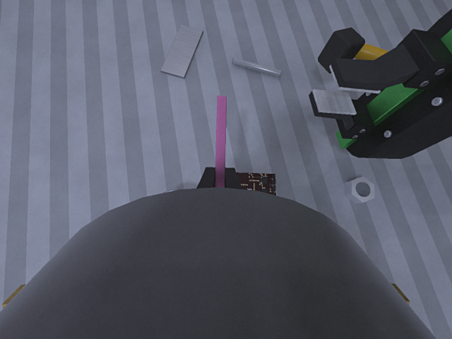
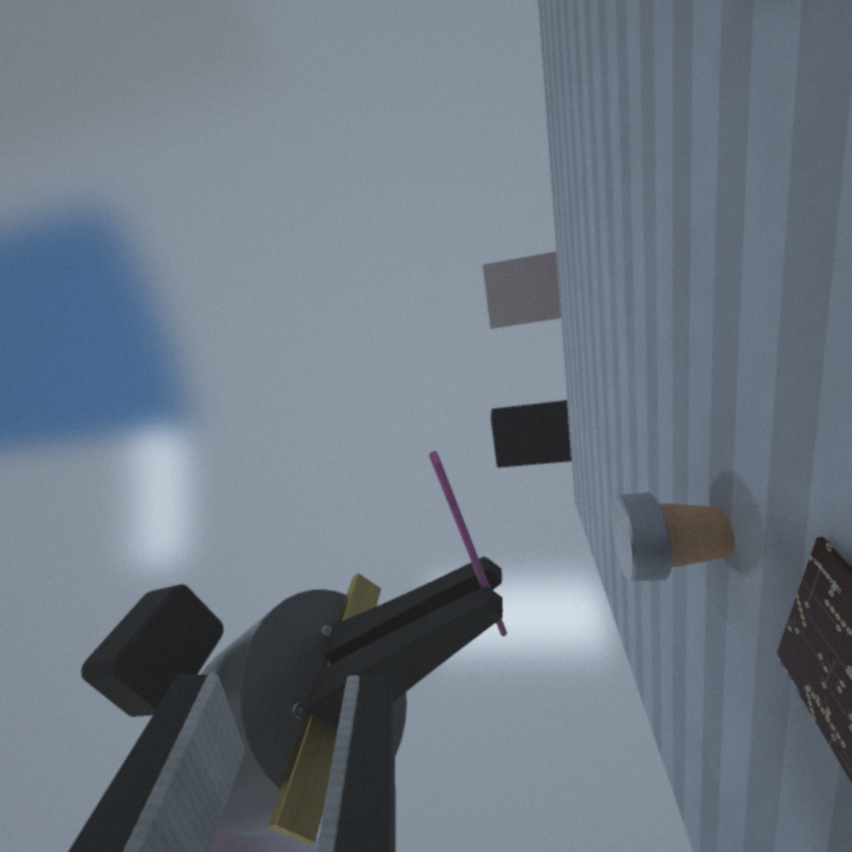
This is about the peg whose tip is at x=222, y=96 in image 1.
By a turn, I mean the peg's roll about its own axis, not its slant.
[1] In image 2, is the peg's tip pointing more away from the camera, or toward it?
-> Toward
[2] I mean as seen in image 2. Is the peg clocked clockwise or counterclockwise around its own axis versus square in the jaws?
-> Counterclockwise
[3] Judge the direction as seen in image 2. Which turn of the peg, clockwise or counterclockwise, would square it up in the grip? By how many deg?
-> 18.0° clockwise
